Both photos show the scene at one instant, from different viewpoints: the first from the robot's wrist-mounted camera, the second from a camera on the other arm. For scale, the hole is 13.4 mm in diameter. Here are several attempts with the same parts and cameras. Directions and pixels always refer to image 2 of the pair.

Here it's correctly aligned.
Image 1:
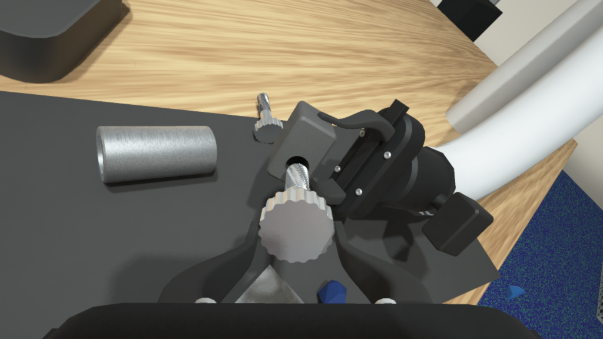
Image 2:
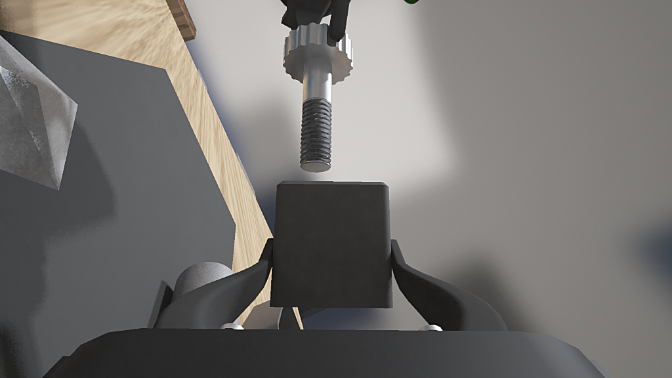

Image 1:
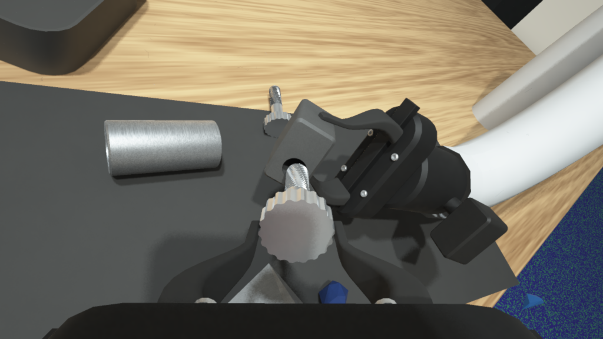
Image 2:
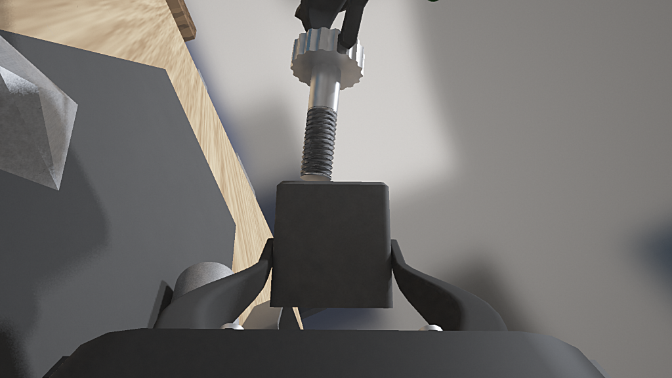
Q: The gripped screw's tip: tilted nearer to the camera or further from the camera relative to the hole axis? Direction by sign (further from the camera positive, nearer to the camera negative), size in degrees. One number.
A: 3
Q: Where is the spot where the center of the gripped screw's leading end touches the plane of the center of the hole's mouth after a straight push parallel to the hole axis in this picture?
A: [315, 186]

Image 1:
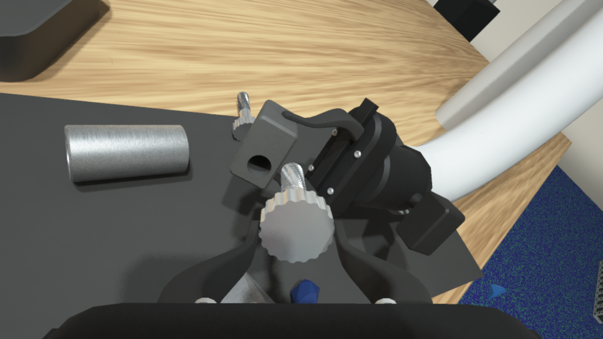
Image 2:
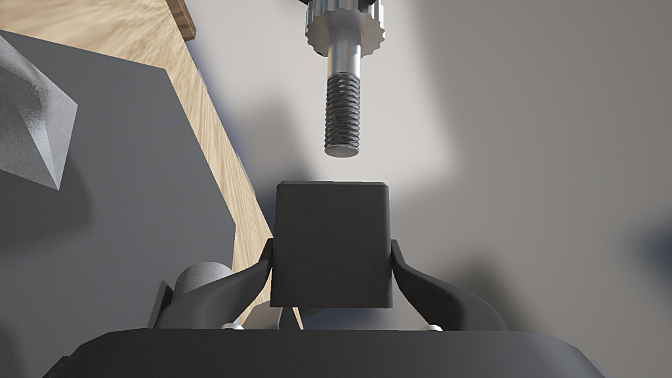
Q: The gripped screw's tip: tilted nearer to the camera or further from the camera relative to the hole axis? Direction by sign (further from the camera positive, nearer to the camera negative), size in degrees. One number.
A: 3
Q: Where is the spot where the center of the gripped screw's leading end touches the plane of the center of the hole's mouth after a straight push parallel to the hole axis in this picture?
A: [341, 175]

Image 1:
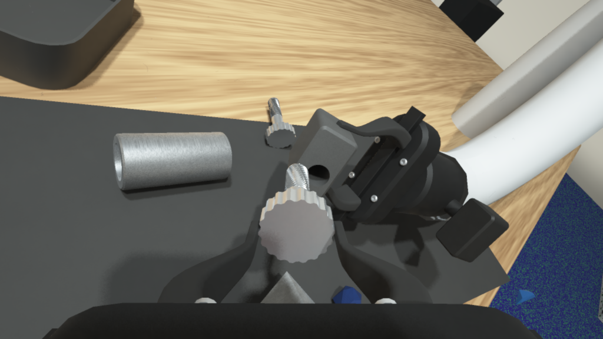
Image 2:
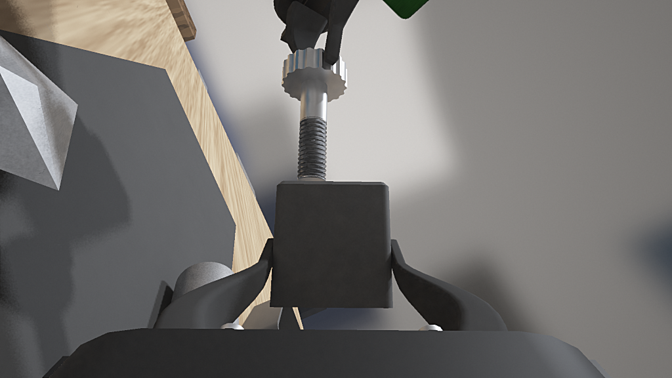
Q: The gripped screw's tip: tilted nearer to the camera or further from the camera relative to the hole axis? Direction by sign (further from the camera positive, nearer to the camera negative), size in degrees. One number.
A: 0
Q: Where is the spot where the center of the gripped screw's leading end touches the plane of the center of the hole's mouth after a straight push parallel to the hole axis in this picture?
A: [311, 196]

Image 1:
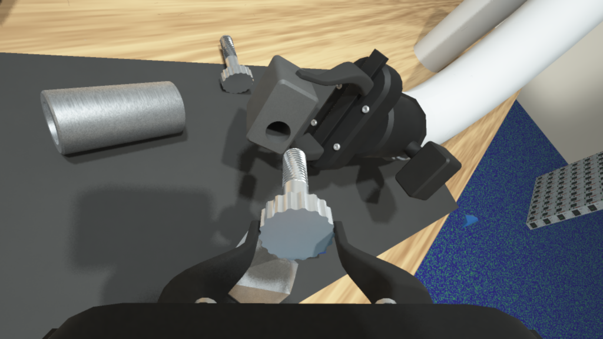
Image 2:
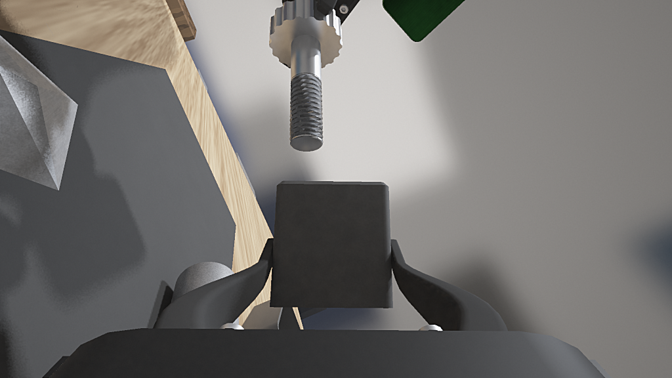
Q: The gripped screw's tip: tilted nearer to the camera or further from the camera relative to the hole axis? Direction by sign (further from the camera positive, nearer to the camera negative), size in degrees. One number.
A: -5
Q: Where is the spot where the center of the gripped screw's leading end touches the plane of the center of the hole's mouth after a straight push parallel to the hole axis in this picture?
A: [305, 179]

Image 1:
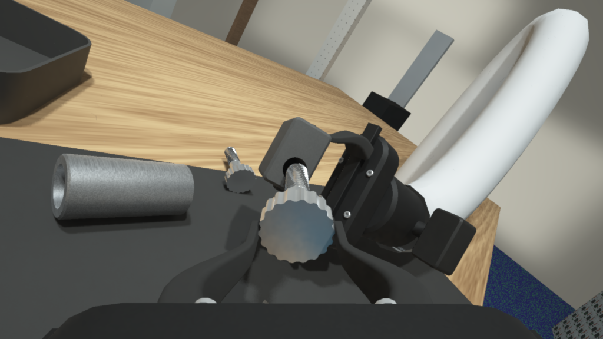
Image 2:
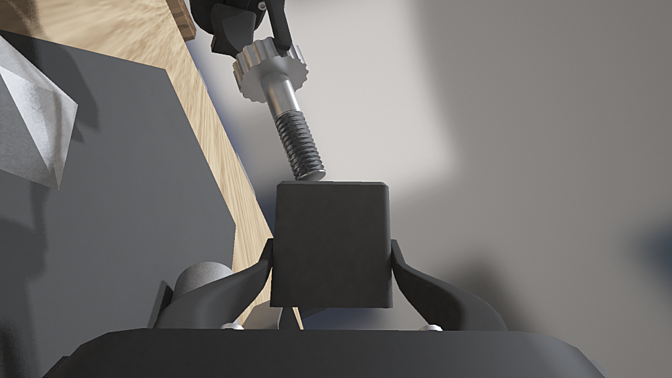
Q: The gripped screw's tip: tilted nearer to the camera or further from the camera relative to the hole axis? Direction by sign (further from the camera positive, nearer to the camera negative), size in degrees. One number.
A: -2
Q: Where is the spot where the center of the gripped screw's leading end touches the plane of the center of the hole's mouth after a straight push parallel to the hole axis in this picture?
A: [311, 187]
